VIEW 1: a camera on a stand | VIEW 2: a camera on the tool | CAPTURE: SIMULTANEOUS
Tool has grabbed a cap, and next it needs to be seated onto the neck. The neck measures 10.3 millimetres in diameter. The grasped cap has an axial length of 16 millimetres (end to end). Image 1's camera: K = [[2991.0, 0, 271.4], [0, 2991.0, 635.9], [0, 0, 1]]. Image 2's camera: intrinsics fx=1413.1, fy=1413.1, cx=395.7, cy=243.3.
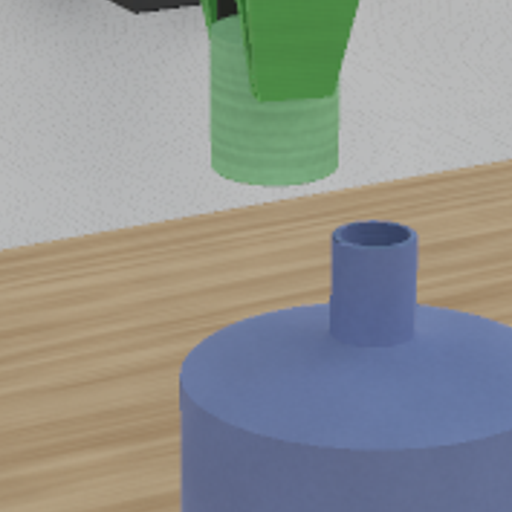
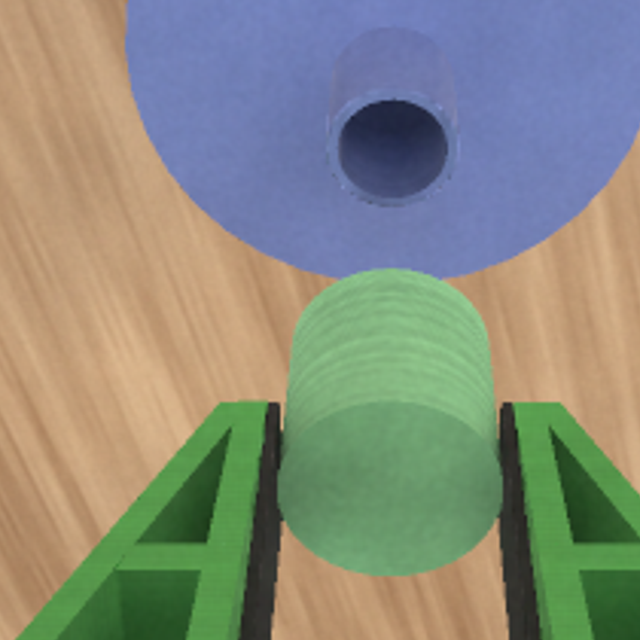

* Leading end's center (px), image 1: (274, 166)
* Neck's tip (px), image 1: (374, 234)
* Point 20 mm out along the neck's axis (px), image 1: (378, 69)
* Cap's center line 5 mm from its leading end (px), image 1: (274, 124)
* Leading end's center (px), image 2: (390, 350)
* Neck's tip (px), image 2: (392, 150)
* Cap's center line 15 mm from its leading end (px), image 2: (390, 480)
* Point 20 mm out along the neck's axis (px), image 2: (392, 289)
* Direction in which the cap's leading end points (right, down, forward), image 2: [0.00, -0.51, 0.86]
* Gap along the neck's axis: 9 mm
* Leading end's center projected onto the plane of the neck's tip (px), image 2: (390, 285)
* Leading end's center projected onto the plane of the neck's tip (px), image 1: (274, 242)

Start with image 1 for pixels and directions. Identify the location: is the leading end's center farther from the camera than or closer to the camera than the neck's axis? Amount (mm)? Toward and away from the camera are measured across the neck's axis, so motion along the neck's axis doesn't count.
Closer, 3 mm

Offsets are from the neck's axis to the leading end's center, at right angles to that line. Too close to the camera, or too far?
Too close.
